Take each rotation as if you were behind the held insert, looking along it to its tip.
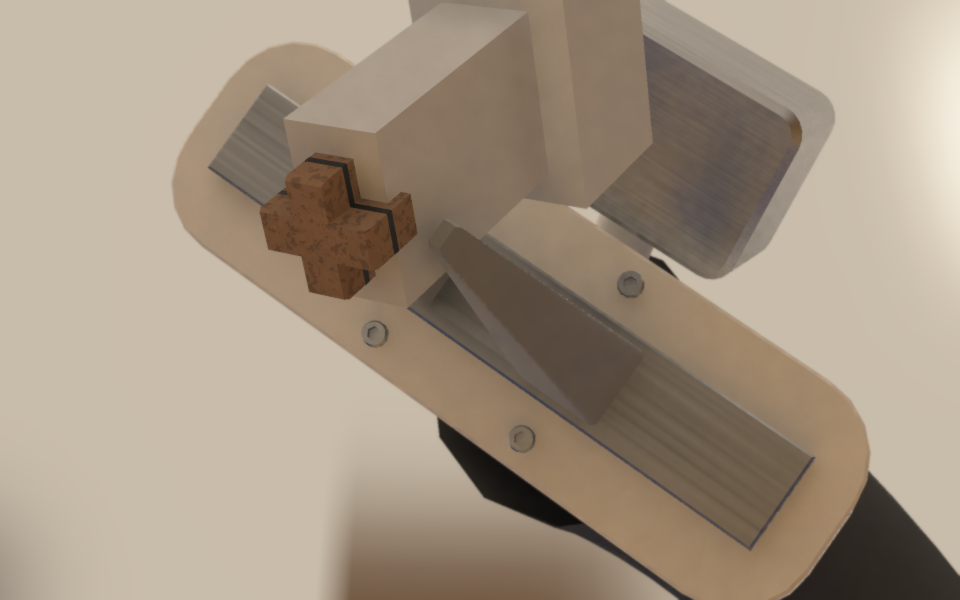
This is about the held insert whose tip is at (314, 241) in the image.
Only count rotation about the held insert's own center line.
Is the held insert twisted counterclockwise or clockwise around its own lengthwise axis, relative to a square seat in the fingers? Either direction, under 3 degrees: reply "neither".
clockwise

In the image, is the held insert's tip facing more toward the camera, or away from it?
toward
